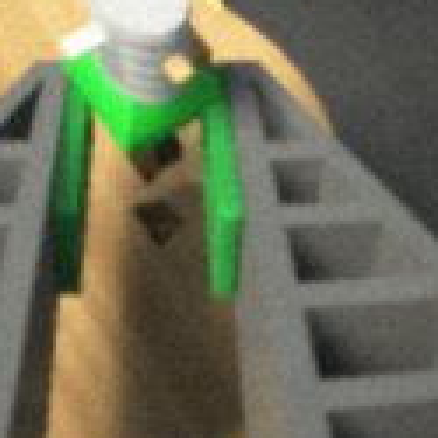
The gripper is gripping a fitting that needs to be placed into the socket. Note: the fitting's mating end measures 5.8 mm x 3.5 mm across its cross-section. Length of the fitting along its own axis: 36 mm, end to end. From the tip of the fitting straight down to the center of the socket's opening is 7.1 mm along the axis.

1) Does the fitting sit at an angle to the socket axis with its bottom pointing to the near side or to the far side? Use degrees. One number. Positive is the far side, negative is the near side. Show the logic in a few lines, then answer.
If it were straight, the fitting would be seen about 24° from end-on
It's seen about 26° from end-on
Its tail end leans 26 - 24 = 2° to the far side, so its bottom points to the near side
Answer: -2
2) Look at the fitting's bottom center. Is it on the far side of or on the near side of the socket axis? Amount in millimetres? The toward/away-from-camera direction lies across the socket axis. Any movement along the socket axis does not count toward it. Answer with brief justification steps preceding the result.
Bottom at (146, 162), socket at (158, 219)
Gap along the axis ≈ 7.1 mm
Pushed straight in, it lands at (146, 184)
Its miss has a component of 34.4 px to the far side
Scale that way ≈ 7.14 px/mm
Offset = 34.4 / 7.14 = 4.8 mm
Answer: 4.8 mm to the far side
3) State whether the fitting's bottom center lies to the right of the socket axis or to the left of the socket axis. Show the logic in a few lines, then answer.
Bottom at (146, 162), socket at (158, 219)
Gap along the axis ≈ 7.1 mm
Pushed straight in, it lands at (146, 184)
Its miss has a component of 12.7 px left
Scale that way ≈ 7.89 px/mm
Offset = 12.7 / 7.89 = 1.6 mm
Answer: Left
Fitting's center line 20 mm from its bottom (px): (142, 80)
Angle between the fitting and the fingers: 64°
